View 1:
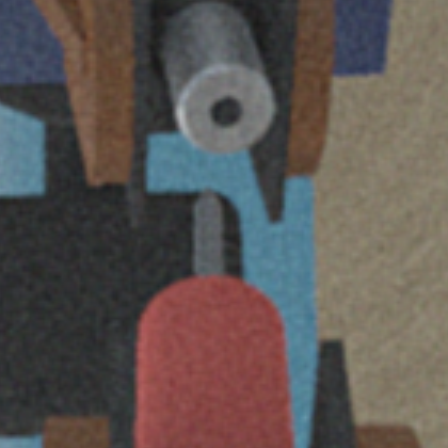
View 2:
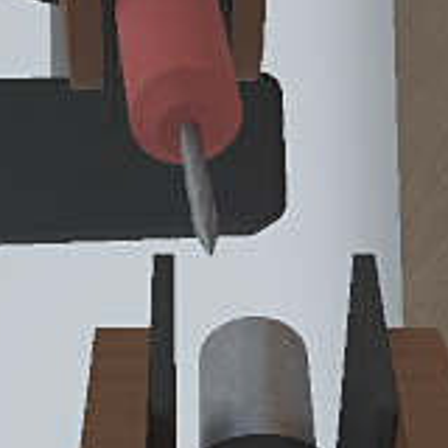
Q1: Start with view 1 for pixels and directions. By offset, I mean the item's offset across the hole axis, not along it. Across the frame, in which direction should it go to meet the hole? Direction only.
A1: right
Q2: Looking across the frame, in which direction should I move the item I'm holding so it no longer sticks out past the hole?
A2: To the right.
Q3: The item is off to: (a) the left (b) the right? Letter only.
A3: a
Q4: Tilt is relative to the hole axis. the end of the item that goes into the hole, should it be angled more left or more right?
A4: left
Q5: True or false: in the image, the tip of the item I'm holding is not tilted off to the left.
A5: True
